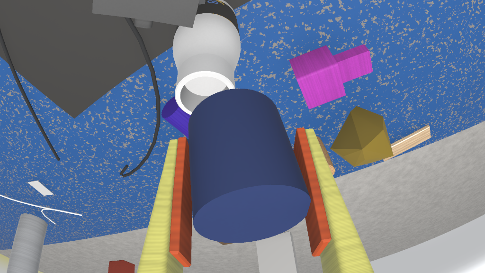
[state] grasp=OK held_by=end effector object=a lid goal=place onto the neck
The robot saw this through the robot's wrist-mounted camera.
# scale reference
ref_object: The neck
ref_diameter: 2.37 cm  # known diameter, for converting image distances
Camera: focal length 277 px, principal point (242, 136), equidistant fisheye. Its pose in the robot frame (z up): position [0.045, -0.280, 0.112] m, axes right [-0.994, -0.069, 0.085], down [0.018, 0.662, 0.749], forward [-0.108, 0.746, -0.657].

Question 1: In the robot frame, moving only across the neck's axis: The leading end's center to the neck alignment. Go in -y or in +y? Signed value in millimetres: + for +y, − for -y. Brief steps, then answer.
Move right ≈ -9.3 mm, along [-1.00, -0.03, 0.00]
Move away from the camera ≈ 10.2 mm, along [-0.03, 1.00, 0.00]
y: -9.3 × -0.03 + 10.2 × 1.0 = 10.5 mm
Final answer: 10.5
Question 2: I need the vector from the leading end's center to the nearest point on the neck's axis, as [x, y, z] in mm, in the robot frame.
[9.0, 10.5, 0.0]
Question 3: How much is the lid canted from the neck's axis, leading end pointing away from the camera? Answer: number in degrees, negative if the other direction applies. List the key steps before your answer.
If it were straight, the lid would be seen about 46° from end-on
It's seen about 44° from end-on
Its tail end leans 46 - 44 = 2° towards the camera, so its leading end points away from the camera
Final answer: 2
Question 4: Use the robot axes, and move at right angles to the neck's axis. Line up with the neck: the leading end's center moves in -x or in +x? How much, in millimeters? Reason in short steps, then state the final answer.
Move right ≈ -9.3 mm, along [-1.00, -0.03, 0.00]
Move away from the camera ≈ 10.2 mm, along [-0.03, 1.00, 0.00]
x: -9.3 × -1.0 + 10.2 × -0.03 = 9.0 mm
Final answer: +x, 9.0 mm
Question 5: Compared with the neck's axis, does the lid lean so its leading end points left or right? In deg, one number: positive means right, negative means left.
-4
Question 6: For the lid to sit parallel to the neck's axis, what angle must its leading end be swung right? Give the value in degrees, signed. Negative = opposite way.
4
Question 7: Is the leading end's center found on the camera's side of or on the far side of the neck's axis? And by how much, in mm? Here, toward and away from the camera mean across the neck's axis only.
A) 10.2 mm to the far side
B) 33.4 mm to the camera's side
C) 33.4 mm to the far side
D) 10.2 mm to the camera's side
D
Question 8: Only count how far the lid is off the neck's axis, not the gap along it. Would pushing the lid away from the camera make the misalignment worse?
No
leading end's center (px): (234, 125)
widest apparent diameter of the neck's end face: 59 px
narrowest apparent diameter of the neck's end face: 45 px
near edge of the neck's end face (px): (203, 72)
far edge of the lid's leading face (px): (233, 155)
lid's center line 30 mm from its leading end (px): (253, 216)
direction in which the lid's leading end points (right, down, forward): [-0.16, -0.71, 0.69]
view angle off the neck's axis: 40°
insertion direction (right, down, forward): [-0.09, -0.75, 0.66]
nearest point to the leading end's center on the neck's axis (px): (204, 148)
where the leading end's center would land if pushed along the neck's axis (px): (229, 74)
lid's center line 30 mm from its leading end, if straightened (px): (243, 220)
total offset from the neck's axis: 13.9 mm
